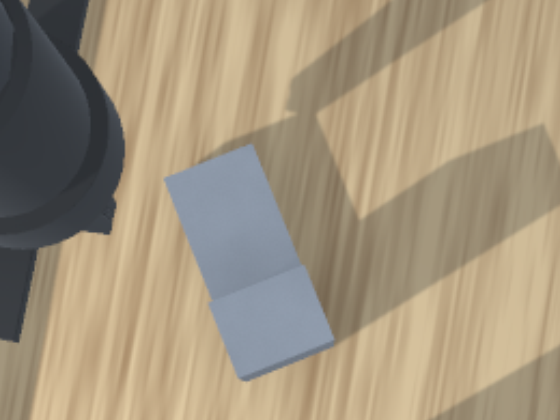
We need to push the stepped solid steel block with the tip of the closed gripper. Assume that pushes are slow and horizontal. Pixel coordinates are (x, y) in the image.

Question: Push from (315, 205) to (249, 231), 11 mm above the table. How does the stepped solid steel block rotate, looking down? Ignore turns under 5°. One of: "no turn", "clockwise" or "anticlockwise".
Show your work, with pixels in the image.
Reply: In the image, it goes mostly left.
The center of mass is at (260, 291).
The push's line passes above the center of mass.
Pushing left, above the center of mass, turns it counterclockwise.
Answer: anticlockwise
